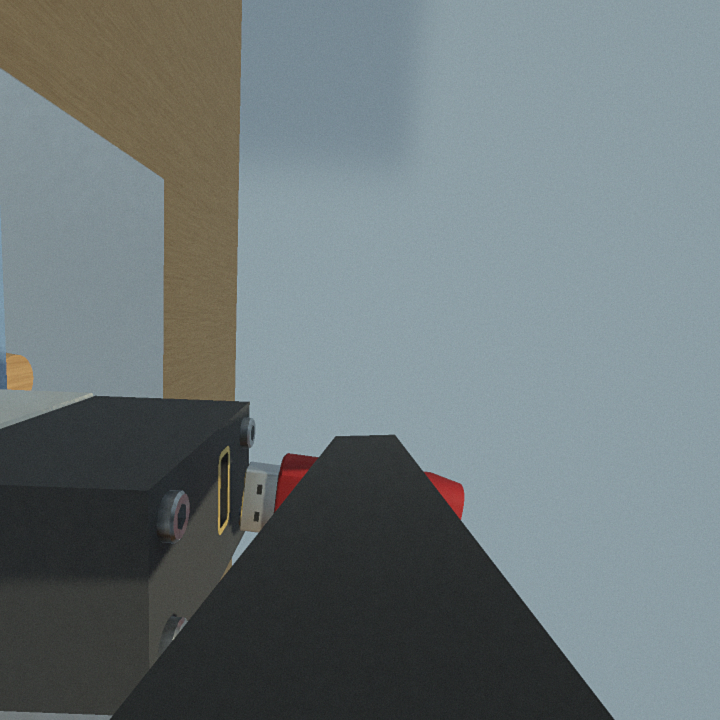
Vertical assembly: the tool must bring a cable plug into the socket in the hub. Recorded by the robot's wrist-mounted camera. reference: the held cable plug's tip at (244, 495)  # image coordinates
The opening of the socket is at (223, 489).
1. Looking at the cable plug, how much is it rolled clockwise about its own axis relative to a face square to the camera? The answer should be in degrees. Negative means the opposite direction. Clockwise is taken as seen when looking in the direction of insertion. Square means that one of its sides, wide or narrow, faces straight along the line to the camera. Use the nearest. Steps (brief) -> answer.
Across its tip, its midline runs from (241, 525) to (248, 464)
Square to the camera, that would run from (238, 529) to (251, 462)
So it's rolled about 27° counterclockwise
So: -27
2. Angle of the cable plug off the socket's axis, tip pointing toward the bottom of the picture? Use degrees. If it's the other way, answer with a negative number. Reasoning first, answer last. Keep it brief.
Tip at (244, 495)
10 mm back along its center line: (297, 502)
If it were straight, that would be at (297, 497)
The difference has a component of 4.9 px toward the bottom of the picture
At about 5.47 px/mm, that's 4.9 / 5.47 = 0.9 mm
Its tail end leans asin(0.9 / 10) = 5° that way, so its tip points toward the top of the picture
So: -5
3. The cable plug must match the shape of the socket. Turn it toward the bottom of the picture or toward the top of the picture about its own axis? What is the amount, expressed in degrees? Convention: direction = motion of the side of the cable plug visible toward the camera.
up, 4°
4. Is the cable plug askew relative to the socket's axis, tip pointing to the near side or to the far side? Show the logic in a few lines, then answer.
If it were straight, the cable plug would be seen about 78° from end-on
It's seen about 81° from end-on
Its tail end leans 81 - 78 = 3° to the far side, so its tip points to the near side
So: near side
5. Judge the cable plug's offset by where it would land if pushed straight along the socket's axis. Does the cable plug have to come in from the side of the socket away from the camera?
Yes
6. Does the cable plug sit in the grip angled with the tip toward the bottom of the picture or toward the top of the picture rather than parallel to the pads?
up
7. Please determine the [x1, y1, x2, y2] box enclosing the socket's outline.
[219, 450, 228, 530]
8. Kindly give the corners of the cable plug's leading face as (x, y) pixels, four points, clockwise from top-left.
(250, 460), (244, 519), (238, 531), (245, 469)
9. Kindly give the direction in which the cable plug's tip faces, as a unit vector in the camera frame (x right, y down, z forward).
[-0.99, -0.14, -0.02]
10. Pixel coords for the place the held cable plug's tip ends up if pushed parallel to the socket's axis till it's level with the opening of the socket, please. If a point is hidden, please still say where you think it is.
(229, 494)
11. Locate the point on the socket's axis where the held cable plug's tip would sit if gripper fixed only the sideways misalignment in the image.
(239, 490)
